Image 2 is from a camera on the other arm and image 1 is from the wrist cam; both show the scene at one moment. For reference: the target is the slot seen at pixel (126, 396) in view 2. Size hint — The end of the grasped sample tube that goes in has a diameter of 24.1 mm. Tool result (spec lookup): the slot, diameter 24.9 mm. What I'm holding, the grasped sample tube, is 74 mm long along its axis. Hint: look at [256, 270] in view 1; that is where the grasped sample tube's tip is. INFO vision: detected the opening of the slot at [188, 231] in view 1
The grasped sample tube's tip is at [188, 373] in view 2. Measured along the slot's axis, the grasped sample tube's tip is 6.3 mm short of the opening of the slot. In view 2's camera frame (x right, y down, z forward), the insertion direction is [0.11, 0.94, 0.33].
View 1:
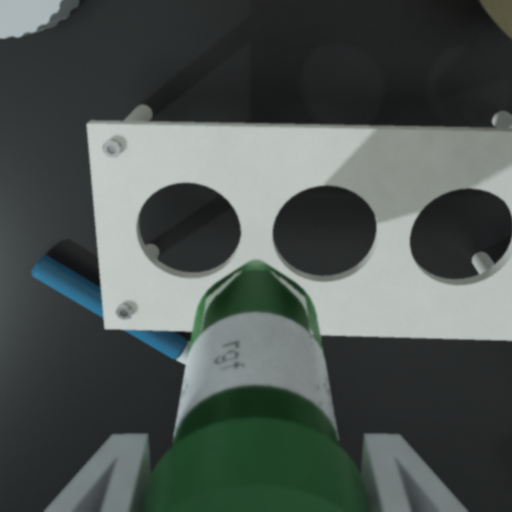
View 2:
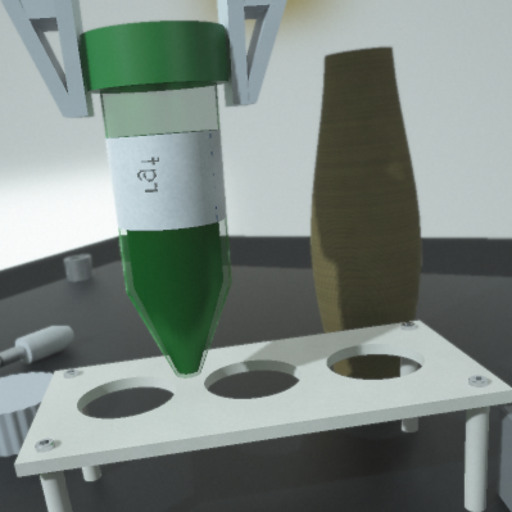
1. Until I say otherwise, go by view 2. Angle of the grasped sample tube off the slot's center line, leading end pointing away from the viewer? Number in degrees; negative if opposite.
0

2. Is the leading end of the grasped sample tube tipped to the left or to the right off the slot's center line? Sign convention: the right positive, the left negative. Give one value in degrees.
-2

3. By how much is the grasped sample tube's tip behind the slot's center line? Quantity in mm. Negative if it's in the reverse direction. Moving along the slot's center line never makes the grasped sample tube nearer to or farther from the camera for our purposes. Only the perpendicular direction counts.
-7.5

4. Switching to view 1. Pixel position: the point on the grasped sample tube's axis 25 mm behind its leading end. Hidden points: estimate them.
[256, 334]

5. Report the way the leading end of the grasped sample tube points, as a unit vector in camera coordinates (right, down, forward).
[0.00, -0.35, 0.94]

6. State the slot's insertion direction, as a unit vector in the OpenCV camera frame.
[0.03, -0.34, 0.94]

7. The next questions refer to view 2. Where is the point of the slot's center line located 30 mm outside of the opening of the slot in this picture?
[105, 280]

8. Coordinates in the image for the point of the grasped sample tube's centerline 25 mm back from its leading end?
[177, 271]

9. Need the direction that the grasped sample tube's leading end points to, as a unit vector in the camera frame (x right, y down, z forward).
[0.07, 0.94, 0.33]

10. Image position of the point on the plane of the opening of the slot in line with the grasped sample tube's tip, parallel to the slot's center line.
[191, 397]

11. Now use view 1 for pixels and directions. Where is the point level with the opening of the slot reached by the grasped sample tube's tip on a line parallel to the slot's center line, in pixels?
[256, 258]

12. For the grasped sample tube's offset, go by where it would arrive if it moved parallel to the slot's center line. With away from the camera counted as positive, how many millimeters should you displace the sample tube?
-3.4 mm

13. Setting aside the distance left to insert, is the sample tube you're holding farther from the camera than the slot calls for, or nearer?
Farther
